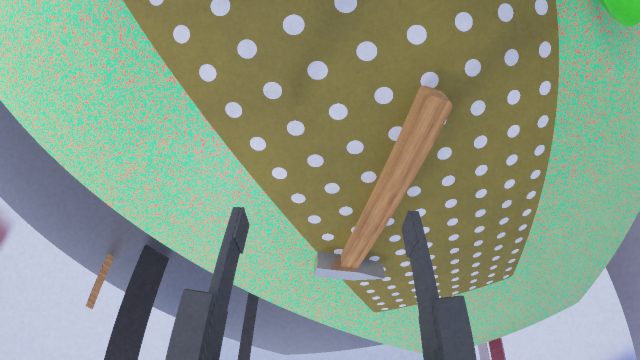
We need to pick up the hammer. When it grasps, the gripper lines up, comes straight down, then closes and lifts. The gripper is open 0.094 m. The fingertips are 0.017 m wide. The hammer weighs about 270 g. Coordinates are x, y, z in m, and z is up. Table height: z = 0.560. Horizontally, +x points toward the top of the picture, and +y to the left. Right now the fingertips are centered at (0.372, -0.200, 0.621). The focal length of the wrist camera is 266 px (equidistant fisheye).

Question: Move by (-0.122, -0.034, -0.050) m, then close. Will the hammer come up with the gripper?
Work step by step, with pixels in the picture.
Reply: Open fingertips: (312, 253) and (399, 253)
Their height above the table: 0.011 m
Way in: clear.
The fingers overlap it by 0.005 m from their tips.
Width at the pads: 0.022 m
Once gripped, the pads press on it head-on.
Weight: about 270 g
Center of mass: (348, 260), 0.018 m horizontally from the middle of where it's gripped
The pads can hold that.
Answer: Yes
